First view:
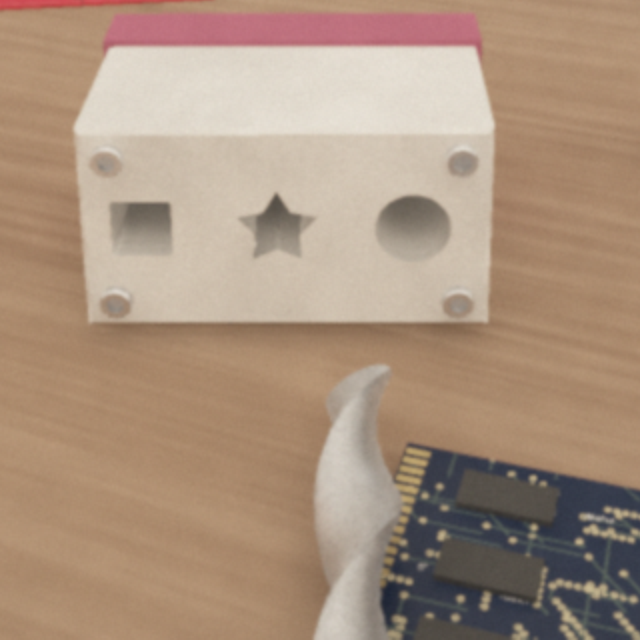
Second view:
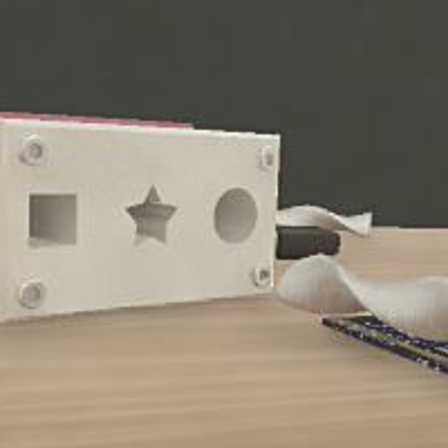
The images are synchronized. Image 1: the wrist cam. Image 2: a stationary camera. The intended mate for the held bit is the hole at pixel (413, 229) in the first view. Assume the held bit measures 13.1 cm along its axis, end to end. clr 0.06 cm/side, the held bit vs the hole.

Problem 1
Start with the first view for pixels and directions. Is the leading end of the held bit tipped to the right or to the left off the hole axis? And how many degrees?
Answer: 0.5° right

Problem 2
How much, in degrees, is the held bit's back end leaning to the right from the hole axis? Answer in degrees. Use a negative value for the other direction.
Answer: -0.5

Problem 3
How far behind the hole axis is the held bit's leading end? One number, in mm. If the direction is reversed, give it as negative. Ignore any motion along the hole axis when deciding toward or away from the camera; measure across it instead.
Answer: +9.3

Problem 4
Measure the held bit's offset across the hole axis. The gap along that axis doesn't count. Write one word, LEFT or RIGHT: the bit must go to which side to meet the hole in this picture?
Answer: RIGHT

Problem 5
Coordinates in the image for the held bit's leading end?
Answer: (358, 388)

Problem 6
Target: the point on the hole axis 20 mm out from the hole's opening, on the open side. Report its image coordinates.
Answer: (419, 295)

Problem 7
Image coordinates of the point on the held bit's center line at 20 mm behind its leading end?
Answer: (358, 481)

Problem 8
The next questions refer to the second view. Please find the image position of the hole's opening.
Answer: (235, 216)

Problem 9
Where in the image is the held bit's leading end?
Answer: (293, 278)

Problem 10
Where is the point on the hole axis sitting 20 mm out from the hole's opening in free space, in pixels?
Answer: (295, 225)

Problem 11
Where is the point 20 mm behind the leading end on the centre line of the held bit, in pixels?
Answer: (364, 293)

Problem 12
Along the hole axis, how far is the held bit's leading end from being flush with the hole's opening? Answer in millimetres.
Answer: 30.1 mm

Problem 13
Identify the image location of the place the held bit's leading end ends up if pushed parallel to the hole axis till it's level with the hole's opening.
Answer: (201, 260)

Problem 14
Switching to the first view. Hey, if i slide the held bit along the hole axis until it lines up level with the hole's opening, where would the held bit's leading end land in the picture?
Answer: (357, 278)

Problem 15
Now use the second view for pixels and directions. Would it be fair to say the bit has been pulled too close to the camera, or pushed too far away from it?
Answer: pulled

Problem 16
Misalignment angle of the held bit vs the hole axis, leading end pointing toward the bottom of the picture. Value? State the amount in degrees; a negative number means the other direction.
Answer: 0.0

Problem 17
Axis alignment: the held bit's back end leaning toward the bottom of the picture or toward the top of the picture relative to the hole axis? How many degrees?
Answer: 0.0°
